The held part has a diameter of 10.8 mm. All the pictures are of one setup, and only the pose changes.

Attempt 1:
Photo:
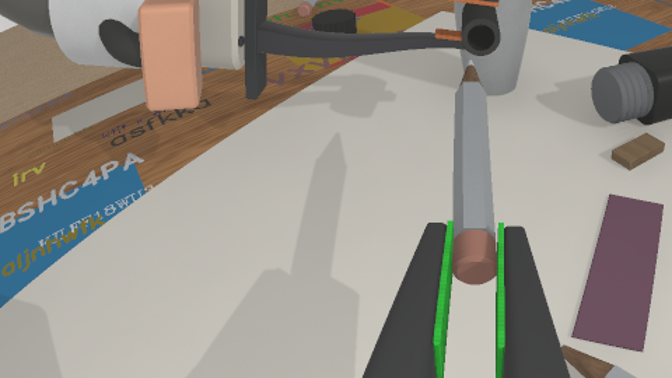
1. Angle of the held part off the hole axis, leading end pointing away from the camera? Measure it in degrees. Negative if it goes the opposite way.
-8.4
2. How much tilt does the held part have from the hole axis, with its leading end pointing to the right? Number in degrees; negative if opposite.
0.6
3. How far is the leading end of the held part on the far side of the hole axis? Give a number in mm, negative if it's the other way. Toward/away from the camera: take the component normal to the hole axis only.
3.1
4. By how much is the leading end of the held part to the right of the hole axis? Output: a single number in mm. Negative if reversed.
-4.5

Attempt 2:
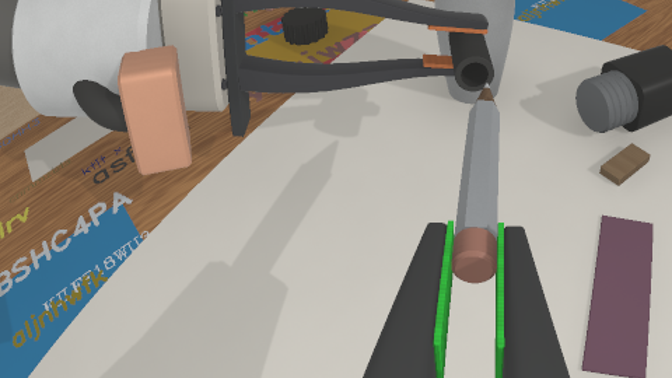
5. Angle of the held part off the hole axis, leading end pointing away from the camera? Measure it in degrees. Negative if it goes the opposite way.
7.1
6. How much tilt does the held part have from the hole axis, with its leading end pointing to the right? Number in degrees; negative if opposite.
8.1
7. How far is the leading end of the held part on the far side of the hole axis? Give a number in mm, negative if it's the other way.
0.0
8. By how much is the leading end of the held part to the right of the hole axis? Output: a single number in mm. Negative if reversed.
3.9

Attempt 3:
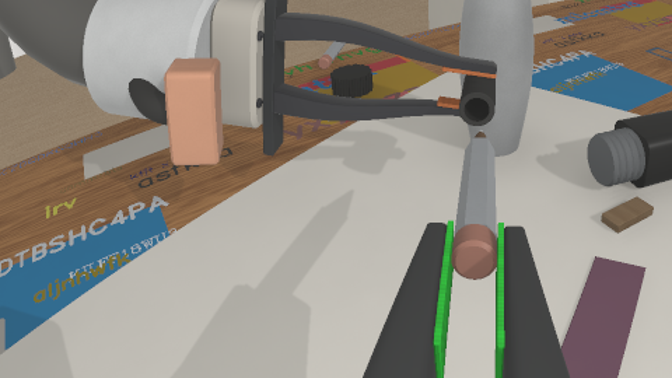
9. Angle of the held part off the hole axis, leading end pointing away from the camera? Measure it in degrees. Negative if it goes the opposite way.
6.3
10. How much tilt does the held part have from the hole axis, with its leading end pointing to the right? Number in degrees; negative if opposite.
-0.2
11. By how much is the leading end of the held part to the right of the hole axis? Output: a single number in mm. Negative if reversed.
2.6

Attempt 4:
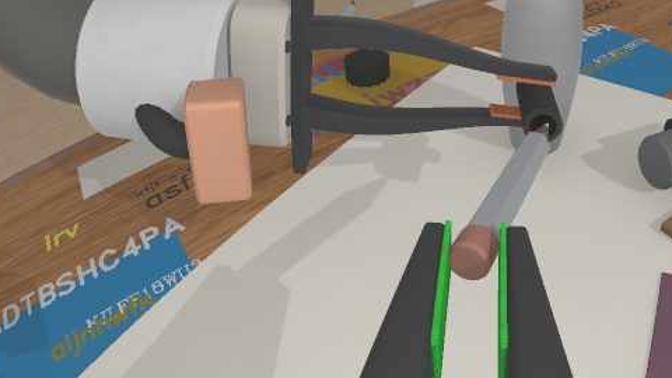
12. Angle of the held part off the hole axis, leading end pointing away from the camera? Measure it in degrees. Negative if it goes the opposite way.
14.2
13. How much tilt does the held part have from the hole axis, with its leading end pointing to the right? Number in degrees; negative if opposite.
14.9
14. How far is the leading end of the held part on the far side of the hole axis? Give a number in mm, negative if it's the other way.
-2.5
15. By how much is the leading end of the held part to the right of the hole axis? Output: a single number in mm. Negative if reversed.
2.1

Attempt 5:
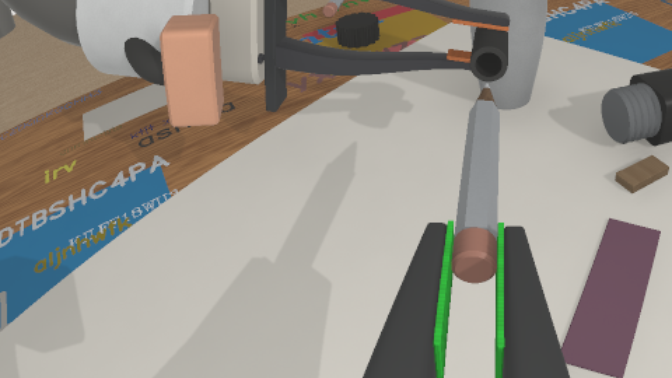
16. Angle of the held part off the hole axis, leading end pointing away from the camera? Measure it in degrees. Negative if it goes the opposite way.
0.0
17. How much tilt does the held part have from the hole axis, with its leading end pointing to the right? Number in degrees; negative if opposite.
0.0
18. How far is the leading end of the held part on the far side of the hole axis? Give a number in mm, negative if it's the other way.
0.0
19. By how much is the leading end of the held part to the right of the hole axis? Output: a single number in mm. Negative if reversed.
0.0

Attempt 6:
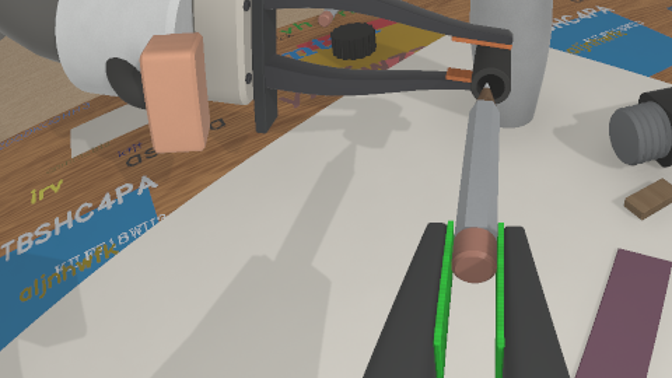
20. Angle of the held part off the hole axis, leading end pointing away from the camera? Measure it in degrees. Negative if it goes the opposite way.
0.0
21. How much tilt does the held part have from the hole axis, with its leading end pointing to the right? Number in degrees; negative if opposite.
0.0
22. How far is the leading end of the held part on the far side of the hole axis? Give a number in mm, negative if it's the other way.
-1.9
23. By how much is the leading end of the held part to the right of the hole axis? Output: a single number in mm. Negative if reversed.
-1.6
